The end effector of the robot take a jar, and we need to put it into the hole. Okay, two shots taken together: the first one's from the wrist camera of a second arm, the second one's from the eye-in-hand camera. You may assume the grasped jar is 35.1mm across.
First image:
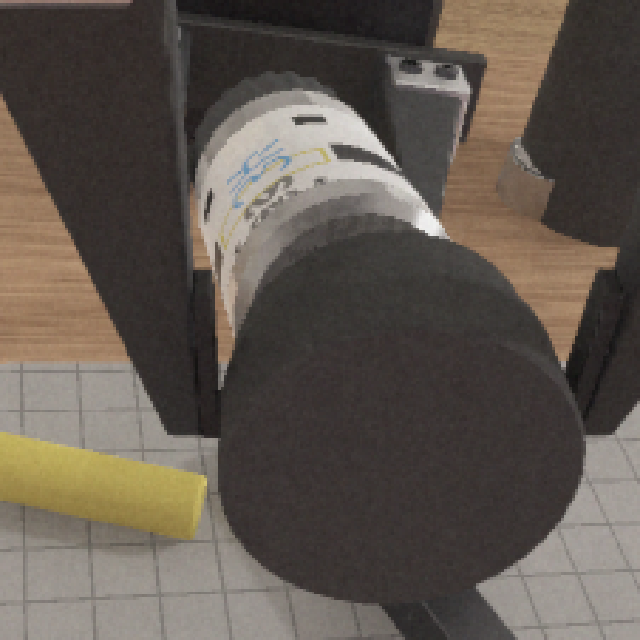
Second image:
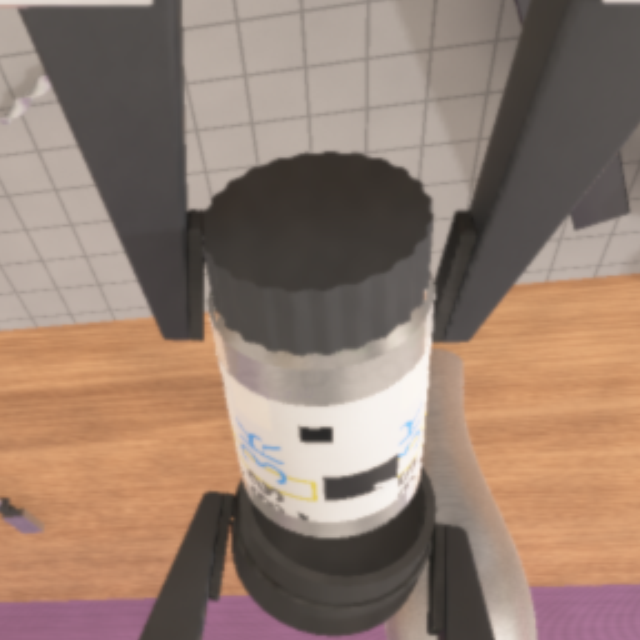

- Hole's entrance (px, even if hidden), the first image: [380, 370]
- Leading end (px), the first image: [352, 316]
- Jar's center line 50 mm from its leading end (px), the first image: [286, 185]
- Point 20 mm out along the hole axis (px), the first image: [367, 295]
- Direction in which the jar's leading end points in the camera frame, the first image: [0.18, 0.64, -0.74]
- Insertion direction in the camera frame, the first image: [0.02, 0.69, -0.72]
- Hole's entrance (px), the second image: [337, 495]
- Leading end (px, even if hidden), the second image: [329, 467]
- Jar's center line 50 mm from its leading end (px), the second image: [317, 275]
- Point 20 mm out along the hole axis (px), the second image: [350, 442]
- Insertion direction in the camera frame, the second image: [0.02, 0.60, 0.80]
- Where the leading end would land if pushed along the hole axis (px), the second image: [322, 498]
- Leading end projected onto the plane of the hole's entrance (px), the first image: [360, 363]

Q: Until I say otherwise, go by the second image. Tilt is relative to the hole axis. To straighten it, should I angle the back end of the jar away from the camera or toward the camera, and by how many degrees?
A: Toward the camera, 1.9 degrees

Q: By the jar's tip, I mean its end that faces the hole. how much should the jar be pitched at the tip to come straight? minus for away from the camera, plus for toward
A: -1.9°

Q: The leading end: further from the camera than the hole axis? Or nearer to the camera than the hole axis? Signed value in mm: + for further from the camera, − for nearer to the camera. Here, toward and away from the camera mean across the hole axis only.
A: -2

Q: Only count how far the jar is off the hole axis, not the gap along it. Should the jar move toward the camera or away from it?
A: away

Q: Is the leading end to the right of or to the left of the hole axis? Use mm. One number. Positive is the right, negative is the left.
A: -3

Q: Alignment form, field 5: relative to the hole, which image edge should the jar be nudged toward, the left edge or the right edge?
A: Right edge

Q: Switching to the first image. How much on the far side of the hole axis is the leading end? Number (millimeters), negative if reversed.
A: -2

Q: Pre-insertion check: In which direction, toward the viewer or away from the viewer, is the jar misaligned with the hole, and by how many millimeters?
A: Toward the viewer, 2 mm
